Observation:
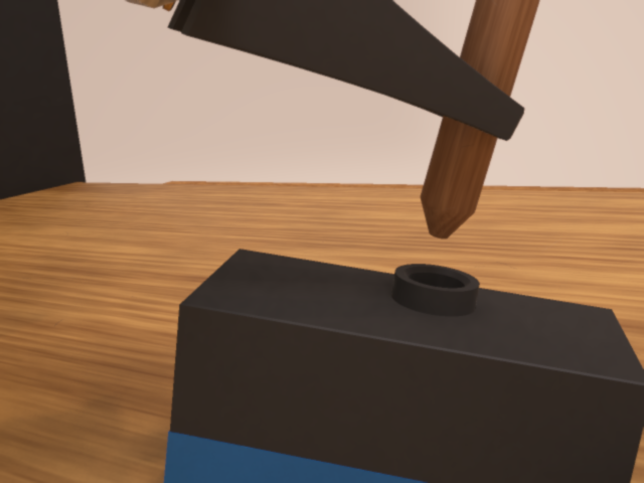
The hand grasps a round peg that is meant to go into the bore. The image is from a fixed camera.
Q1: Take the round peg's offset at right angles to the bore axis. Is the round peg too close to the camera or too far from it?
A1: Too close

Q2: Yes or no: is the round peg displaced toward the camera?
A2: Yes

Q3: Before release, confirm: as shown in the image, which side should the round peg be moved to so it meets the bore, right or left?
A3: Right

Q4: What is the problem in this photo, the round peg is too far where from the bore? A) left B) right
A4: A

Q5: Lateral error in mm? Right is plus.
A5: -1.4 mm

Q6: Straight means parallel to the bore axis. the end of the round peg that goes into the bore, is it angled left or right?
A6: left

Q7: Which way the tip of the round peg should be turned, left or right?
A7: It should be turned to the right.
